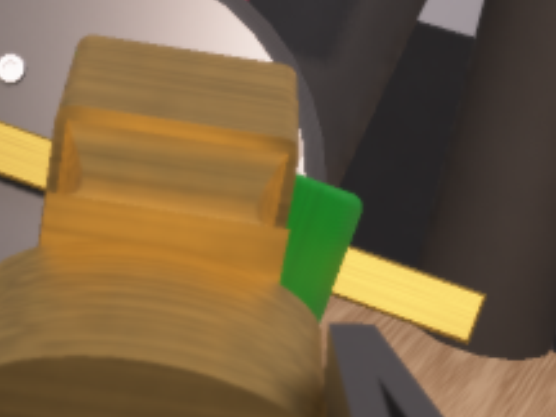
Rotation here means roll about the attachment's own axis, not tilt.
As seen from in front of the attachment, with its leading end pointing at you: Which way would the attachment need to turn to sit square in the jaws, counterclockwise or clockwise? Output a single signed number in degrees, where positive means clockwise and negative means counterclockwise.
7
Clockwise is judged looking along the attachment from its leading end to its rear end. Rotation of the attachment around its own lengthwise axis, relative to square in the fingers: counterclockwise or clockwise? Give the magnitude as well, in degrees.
counterclockwise, 7 degrees
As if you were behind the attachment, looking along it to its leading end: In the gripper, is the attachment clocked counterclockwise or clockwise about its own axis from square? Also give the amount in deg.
clockwise, 7 degrees
